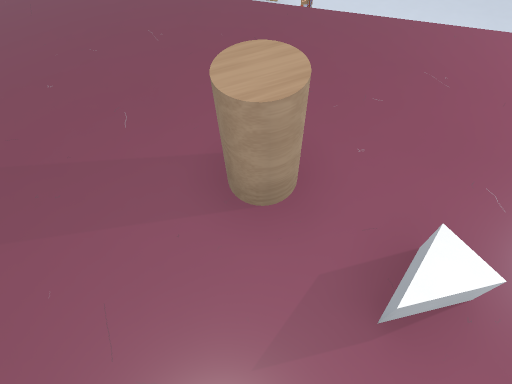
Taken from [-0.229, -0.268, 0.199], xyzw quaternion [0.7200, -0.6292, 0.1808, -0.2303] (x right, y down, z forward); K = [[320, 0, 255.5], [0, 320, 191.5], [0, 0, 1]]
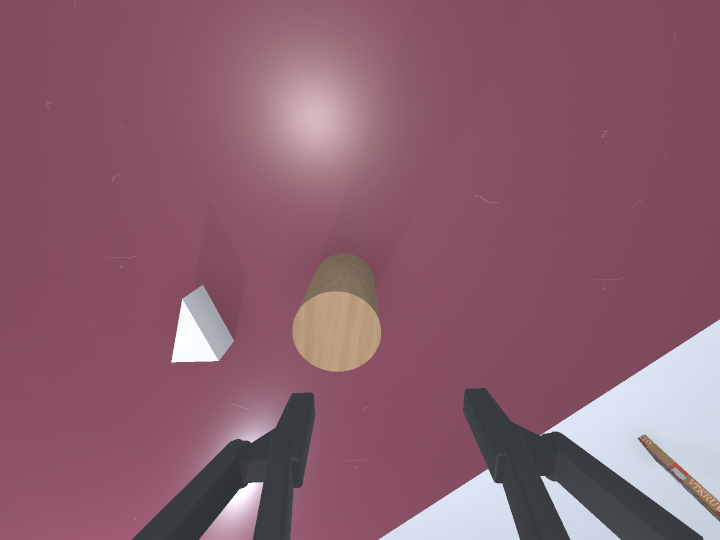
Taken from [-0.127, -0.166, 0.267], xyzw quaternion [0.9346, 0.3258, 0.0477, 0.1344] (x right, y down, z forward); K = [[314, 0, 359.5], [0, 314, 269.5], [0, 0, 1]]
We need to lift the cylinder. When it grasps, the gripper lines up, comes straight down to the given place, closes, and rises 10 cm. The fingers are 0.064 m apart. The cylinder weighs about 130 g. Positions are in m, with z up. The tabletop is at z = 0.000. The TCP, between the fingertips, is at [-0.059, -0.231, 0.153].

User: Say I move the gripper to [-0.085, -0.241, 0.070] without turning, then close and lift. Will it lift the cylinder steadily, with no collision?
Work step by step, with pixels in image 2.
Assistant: Open fingertips: [292, 309] and [386, 306]
Their height above the table: 0.070 m
Way in: clear.
The fingers overlap it by 0.025 m from their tips.
Width at the pads: 0.053 m
Once gripped, the pads press on it about 5° from head-on.
Weight: about 130 g
Center of mass: [341, 302], 0.006 m horizontally from the middle of where it's gripped
The pads can hold that.
Answer: Yes
